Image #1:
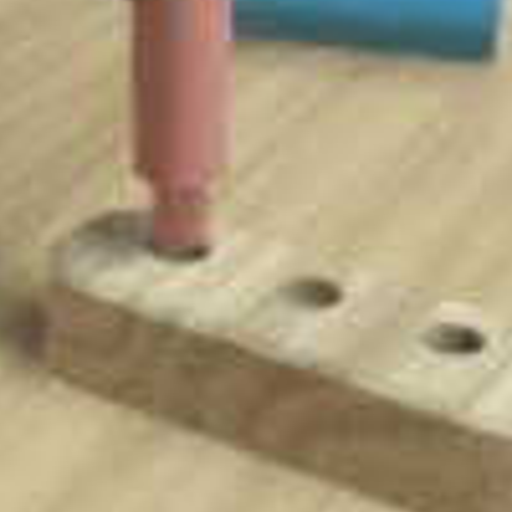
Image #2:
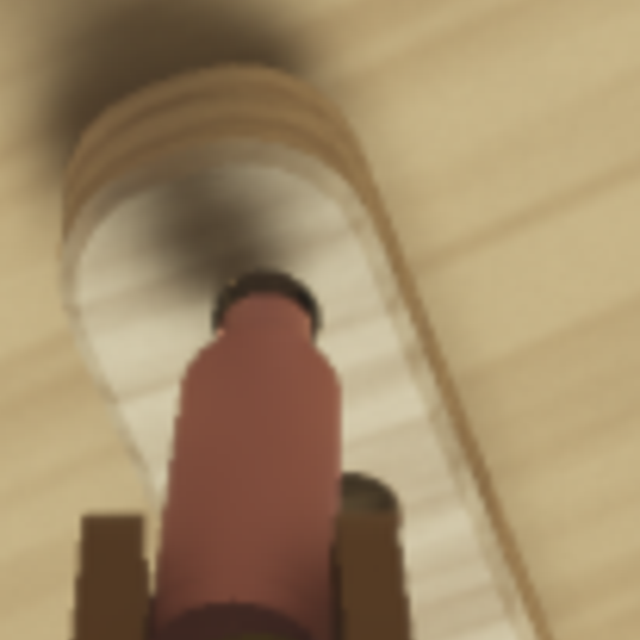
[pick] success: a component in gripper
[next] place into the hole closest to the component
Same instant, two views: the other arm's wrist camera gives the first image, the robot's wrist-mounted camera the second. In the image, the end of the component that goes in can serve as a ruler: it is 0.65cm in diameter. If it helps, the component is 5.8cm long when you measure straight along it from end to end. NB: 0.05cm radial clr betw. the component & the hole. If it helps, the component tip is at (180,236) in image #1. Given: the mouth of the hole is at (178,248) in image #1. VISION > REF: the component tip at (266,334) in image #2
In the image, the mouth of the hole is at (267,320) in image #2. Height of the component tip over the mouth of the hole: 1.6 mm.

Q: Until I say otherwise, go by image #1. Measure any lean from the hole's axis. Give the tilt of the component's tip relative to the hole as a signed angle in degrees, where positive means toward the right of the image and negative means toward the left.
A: +3°
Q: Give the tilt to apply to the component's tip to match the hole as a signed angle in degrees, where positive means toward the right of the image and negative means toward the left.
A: -3°
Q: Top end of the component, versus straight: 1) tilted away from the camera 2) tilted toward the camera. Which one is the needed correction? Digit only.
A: 1
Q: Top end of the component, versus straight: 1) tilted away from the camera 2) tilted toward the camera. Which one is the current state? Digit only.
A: 2
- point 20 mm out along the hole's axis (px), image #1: (189,86)
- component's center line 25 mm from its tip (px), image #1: (180,36)
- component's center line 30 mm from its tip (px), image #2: (245,574)
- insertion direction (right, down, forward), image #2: [-0.02, -0.48, 0.87]
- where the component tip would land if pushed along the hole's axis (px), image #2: (265,323)
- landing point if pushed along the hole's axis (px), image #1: (179,249)
